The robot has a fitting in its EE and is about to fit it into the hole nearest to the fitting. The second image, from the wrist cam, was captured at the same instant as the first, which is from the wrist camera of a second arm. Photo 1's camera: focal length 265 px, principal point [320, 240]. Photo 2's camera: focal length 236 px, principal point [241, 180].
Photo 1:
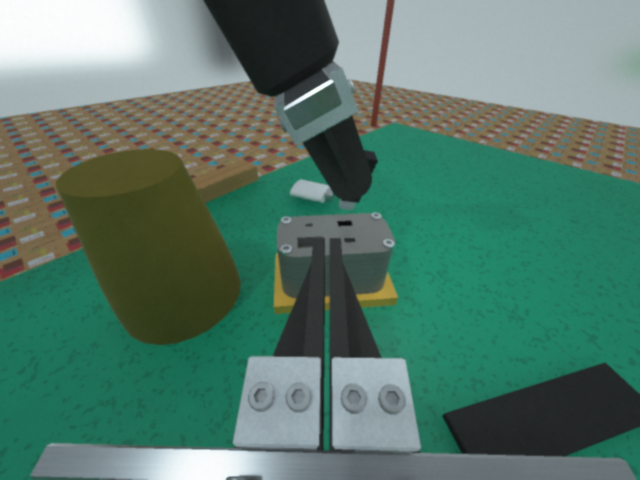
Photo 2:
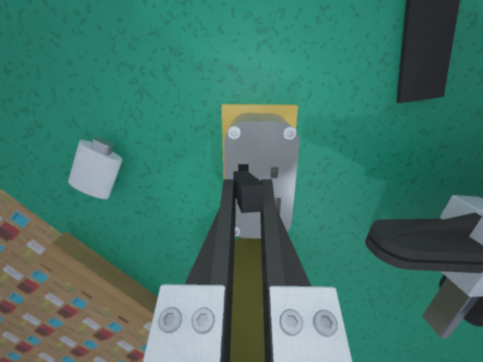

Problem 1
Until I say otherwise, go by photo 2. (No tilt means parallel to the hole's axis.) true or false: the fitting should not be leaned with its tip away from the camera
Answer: true
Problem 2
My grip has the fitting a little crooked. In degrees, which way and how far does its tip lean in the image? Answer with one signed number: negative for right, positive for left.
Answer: 9°
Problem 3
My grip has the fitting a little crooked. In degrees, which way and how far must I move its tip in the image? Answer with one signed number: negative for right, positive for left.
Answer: -9°
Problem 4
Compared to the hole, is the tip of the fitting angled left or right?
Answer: Left.
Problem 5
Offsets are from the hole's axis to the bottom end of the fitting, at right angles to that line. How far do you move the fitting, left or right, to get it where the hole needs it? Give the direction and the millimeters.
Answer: 2 mm right
